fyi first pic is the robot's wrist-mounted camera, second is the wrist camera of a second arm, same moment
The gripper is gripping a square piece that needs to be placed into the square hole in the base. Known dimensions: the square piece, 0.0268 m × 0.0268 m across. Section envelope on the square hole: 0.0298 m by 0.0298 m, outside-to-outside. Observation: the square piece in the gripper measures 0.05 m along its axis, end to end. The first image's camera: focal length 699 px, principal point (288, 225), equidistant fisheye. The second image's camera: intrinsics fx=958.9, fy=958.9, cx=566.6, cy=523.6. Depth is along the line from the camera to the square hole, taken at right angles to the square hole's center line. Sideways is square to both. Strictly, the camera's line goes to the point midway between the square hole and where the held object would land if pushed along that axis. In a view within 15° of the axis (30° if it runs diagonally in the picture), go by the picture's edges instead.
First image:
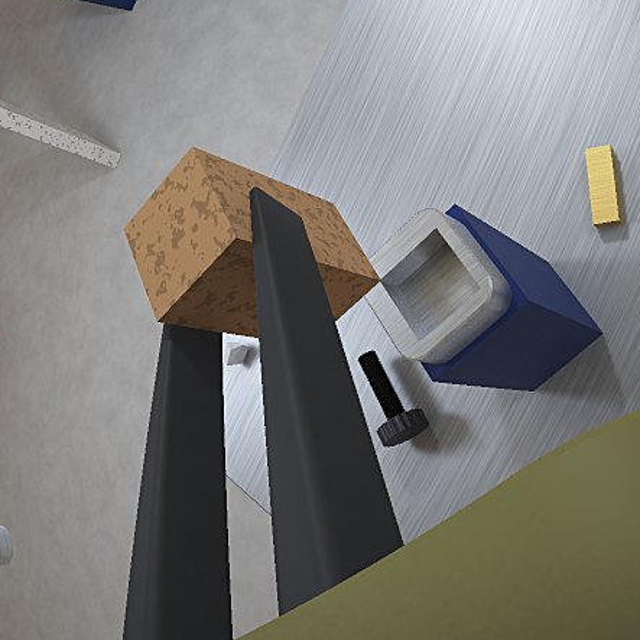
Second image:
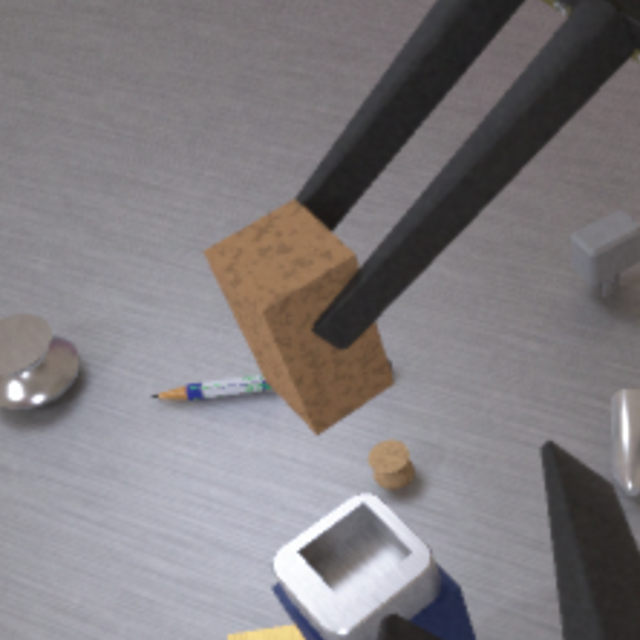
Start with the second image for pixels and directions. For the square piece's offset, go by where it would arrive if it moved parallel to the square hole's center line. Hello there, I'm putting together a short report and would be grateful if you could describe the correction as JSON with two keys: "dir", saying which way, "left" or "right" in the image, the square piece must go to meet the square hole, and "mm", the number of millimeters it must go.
{"dir": "left", "mm": 13.8}
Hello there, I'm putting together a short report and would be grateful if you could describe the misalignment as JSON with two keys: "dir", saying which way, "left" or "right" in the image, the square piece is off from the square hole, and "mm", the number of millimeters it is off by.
{"dir": "right", "mm": 13.8}
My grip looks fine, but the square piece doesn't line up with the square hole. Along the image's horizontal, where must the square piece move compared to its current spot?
To the left of it.
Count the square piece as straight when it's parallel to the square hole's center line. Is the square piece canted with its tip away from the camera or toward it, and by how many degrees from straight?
Tip away from the camera, 2°
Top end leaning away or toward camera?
toward
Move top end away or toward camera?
away
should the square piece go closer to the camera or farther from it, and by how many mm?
closer to the camera, 5.2 mm
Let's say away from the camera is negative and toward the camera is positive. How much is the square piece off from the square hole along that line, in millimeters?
-5.2 mm
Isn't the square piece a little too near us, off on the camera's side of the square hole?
No
